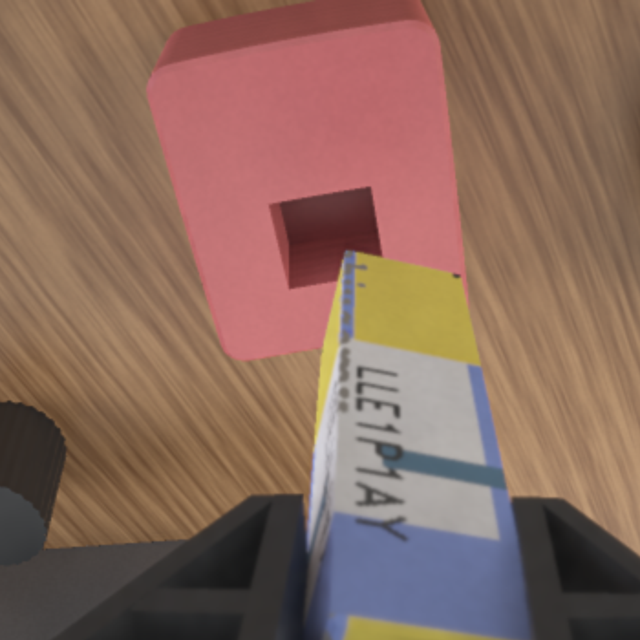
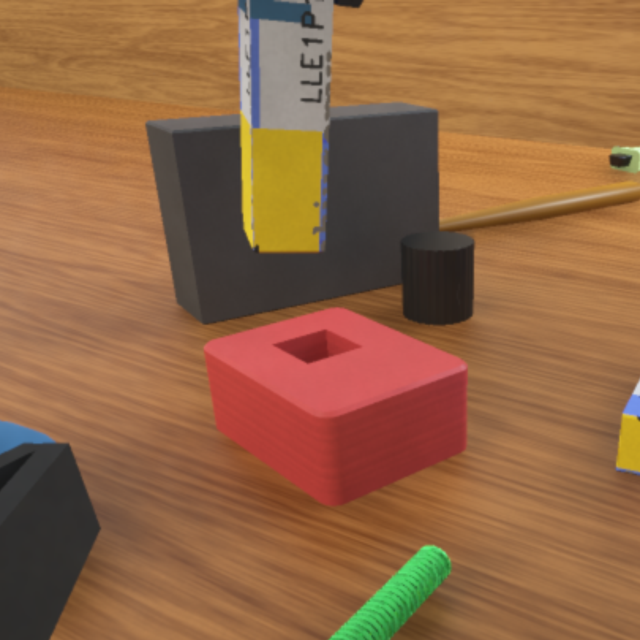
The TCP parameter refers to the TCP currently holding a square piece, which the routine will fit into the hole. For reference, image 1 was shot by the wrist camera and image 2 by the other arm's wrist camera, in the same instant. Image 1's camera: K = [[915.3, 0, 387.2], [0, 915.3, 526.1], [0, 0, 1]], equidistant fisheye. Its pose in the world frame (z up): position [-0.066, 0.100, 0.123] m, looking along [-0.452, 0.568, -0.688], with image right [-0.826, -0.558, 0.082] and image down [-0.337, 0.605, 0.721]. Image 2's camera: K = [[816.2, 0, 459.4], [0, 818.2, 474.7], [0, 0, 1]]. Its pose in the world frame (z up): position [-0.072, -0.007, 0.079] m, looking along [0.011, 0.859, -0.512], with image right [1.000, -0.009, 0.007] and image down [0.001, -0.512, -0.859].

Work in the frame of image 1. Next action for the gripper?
Tilt the square piece's back end 3 deg right and 7 deg away from the camera, pivoting on its tip. Twist it 22 deg counterclockwise, as seen from its back end. Shift the square piece 6 mm left and 2 mm away from the camera. Then slide it straight in.
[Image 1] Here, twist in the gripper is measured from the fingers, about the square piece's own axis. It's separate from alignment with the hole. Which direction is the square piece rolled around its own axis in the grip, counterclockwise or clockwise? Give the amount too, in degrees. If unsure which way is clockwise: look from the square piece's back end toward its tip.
Clockwise, 14 deg
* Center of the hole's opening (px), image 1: (328, 239)
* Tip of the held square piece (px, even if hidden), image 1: (389, 311)
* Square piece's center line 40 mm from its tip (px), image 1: (402, 558)
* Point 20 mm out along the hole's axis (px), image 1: (333, 324)
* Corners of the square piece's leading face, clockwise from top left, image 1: (349, 253), (454, 276), (426, 366), (326, 346)
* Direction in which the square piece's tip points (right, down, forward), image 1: [-0.02, -0.63, 0.78]
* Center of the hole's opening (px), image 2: (317, 345)
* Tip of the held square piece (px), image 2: (283, 241)
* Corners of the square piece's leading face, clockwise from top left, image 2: (246, 229), (308, 230), (321, 252), (256, 253)
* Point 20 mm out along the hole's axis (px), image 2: (308, 244)
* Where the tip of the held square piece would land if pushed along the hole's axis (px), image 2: (295, 356)
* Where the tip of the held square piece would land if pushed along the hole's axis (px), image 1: (374, 218)
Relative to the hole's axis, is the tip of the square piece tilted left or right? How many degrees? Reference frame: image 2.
Left, 6 deg
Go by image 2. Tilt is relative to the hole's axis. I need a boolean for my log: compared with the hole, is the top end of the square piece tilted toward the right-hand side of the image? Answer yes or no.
yes
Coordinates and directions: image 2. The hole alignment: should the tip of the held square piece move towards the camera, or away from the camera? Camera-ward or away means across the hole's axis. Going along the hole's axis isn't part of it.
Away
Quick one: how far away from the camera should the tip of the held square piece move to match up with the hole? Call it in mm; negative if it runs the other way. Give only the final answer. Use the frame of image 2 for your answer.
5
